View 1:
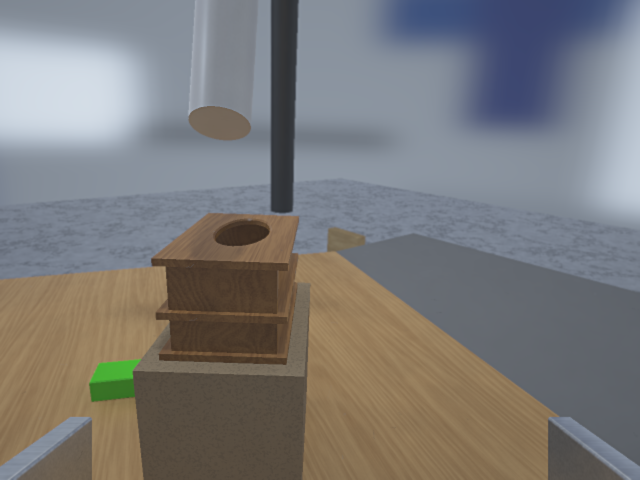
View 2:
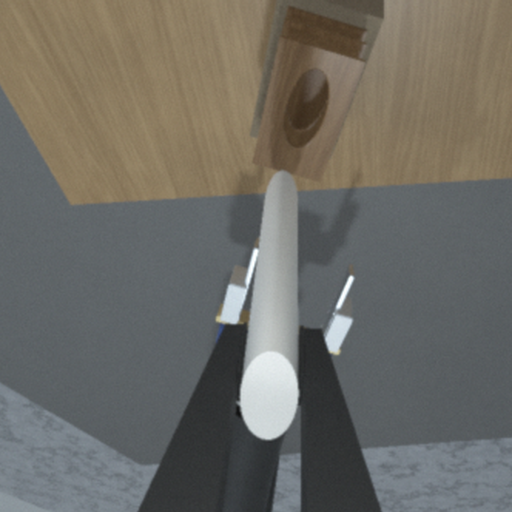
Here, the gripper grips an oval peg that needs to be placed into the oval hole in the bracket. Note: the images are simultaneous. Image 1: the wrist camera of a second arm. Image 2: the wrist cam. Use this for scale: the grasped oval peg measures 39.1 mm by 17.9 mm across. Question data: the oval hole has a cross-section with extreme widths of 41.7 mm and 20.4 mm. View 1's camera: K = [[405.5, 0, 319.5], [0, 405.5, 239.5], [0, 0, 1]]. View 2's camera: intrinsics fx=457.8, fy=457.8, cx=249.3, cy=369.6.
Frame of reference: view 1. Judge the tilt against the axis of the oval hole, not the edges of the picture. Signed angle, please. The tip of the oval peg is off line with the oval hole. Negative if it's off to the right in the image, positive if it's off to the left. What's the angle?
5°

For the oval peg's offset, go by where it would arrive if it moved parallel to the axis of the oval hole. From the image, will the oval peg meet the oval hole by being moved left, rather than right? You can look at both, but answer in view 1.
No

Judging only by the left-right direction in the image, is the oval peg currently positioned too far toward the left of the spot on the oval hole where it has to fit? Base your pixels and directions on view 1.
Yes

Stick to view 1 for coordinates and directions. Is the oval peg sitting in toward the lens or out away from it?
in

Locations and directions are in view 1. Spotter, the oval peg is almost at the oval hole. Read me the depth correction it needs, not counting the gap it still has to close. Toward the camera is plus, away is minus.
-30 mm

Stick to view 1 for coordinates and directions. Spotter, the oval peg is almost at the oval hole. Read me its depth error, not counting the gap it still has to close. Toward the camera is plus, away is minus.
+30 mm

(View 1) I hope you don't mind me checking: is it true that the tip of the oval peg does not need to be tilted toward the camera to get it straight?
Yes

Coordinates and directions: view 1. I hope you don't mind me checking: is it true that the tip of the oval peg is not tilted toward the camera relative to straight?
No
